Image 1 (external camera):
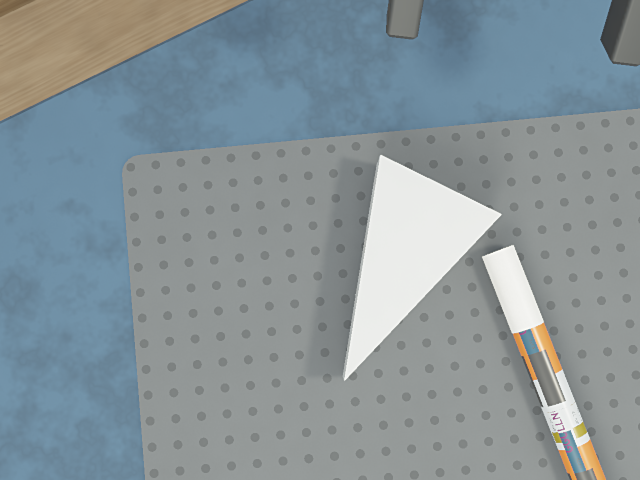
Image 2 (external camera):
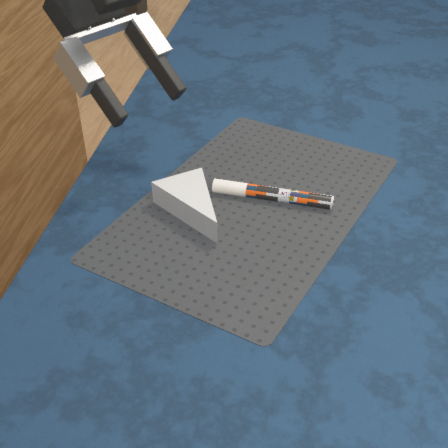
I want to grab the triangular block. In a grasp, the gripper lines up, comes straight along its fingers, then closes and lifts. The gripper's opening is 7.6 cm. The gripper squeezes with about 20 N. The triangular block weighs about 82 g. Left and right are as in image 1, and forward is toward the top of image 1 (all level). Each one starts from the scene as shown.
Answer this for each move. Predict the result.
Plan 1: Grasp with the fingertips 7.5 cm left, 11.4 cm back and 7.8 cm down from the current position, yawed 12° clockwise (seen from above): A finger hits the triangular block on the way in.
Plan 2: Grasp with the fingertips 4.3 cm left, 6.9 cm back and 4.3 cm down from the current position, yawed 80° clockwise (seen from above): The fingers miss it, and close on air.
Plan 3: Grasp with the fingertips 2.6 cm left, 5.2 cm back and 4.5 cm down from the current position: The fingers miss it, and close on air.
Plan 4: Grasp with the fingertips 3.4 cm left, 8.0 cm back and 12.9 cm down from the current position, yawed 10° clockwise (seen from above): A finger hits the table on the way in.
